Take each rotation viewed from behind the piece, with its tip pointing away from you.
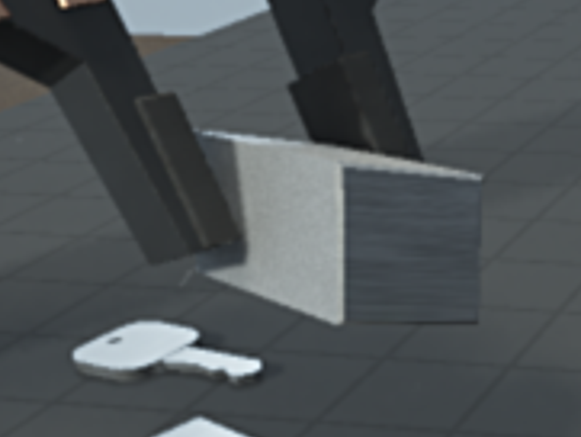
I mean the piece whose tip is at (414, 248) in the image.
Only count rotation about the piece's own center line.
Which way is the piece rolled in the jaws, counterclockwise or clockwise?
Counterclockwise
